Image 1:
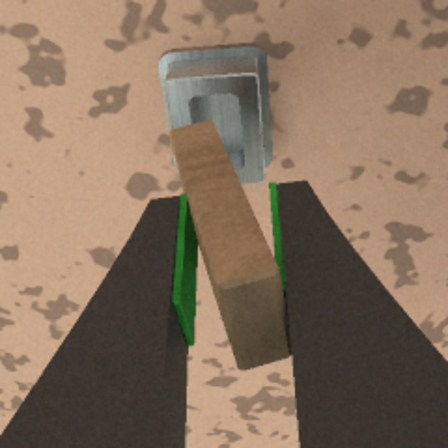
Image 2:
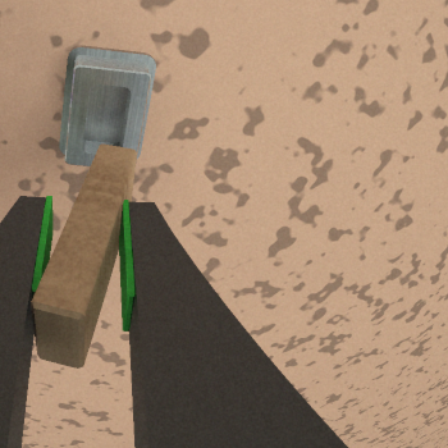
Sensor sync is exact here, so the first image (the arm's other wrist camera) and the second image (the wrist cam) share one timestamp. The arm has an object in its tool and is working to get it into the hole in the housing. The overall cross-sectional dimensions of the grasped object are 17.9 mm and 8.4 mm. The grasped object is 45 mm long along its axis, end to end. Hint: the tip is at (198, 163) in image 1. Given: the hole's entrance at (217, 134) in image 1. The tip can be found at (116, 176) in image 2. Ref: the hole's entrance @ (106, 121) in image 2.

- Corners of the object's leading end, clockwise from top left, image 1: (172, 130), (208, 121), (223, 194), (189, 203)
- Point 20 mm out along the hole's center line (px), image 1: (216, 195)
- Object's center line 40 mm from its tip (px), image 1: (250, 304)
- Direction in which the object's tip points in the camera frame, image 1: [-0.26, -0.53, 0.81]
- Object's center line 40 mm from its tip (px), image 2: (65, 319)
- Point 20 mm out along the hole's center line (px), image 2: (107, 164)
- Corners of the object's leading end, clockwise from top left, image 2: (103, 144), (134, 150), (128, 205), (100, 200)
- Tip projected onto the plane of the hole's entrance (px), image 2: (114, 140)
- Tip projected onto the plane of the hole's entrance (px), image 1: (201, 114)

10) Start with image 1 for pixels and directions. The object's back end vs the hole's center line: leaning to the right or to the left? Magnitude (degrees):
Right, 12.2 deg

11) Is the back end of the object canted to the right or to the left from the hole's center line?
Right

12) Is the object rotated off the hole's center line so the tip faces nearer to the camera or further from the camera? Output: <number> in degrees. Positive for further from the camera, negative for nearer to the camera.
8.0

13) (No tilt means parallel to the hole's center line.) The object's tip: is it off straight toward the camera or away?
Away, by 8.0°.

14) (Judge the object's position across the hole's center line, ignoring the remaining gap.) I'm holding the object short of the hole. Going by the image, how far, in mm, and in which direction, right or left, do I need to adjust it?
3.5 mm, right

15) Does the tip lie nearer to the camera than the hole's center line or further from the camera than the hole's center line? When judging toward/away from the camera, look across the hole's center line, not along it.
Nearer

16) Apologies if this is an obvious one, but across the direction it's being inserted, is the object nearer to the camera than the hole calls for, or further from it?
nearer

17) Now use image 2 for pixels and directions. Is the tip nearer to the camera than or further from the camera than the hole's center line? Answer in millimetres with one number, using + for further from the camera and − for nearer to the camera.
5.7

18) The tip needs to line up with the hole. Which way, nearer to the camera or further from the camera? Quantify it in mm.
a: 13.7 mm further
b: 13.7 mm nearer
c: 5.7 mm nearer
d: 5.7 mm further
c
